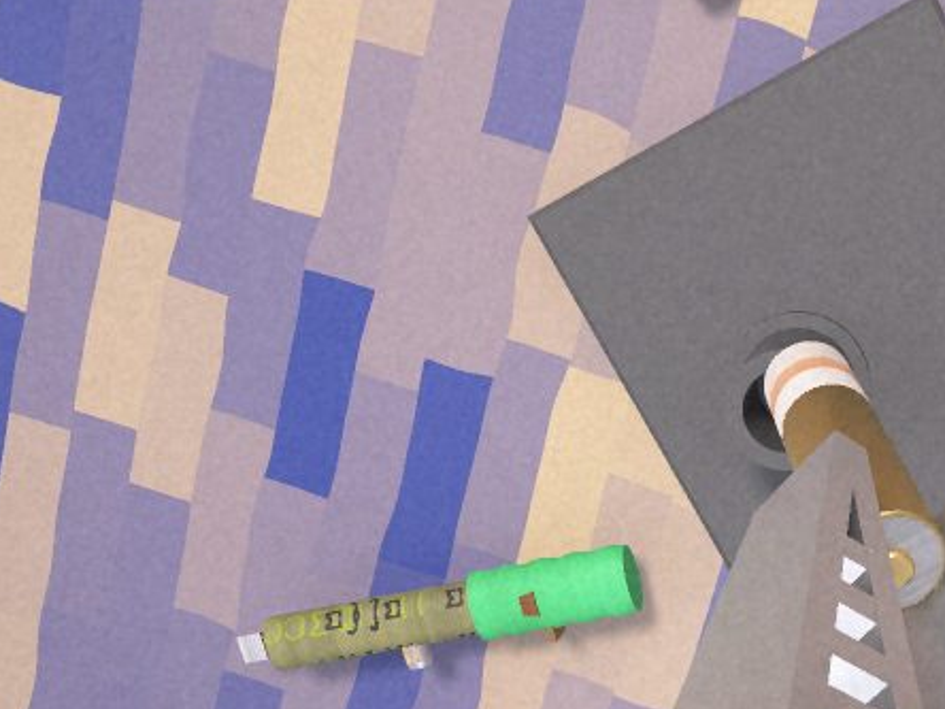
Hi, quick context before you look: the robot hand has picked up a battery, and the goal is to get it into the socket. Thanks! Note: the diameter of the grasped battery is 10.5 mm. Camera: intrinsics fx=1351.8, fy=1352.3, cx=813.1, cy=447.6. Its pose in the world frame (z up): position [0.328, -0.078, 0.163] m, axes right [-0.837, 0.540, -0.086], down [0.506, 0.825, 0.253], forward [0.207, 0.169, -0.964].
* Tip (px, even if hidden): (807, 381)
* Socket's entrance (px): (785, 410)
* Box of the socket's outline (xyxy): [742, 367, 829, 452]
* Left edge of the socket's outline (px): (742, 409)
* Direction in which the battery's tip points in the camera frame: [-0.18, -0.41, 0.89]
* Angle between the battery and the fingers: 15°
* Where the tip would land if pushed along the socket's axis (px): (812, 369)
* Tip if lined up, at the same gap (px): (779, 425)

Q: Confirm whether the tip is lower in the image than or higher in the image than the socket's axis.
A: Higher

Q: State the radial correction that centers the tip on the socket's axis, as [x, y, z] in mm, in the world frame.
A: [5.7, 2.6, 0.0]

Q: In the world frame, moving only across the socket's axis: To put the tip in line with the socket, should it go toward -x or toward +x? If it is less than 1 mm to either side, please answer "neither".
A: +x

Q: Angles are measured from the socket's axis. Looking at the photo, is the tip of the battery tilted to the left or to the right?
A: To the left.

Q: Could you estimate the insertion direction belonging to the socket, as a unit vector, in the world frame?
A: [0.00, 0.00, -1.00]

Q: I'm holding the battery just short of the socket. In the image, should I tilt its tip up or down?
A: Down
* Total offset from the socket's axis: 6.3 mm
